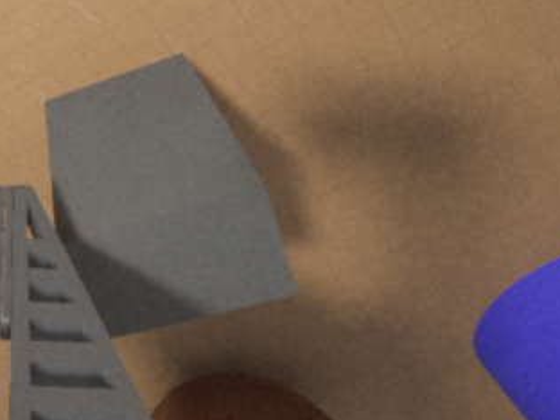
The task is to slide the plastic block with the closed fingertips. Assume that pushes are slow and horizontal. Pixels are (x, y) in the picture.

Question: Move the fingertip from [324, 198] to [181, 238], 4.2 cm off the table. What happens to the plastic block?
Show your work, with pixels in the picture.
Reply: In the picture, it goes mostly left.
The center of mass is at [150, 181]. Projected to the push's height, it's at [161, 215].
The push's line passes below the center of mass.
Pushing left, below the center of mass, turns it clockwise.
Answer: It slides, and turns clockwise by about 30° (seen from above).
